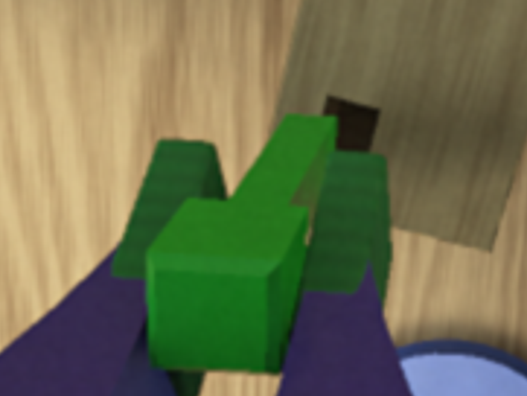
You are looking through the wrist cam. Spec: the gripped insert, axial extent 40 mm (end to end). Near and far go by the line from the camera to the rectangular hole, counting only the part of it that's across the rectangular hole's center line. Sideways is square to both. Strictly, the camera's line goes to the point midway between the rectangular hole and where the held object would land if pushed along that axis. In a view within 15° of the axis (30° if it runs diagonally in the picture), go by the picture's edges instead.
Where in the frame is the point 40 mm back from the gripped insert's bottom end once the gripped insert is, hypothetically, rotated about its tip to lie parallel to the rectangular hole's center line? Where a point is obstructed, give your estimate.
(210, 321)
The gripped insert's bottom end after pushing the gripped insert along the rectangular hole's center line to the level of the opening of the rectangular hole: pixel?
(320, 129)
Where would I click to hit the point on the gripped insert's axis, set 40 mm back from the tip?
(210, 321)
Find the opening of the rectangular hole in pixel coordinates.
(345, 134)
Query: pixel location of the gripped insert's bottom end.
(310, 146)
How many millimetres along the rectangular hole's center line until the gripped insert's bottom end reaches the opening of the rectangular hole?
6 mm
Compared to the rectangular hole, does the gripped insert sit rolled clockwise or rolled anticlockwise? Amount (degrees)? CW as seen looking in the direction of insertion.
Anticlockwise, 12 degrees
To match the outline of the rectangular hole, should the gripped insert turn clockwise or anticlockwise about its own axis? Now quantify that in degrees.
Clockwise, 12 degrees
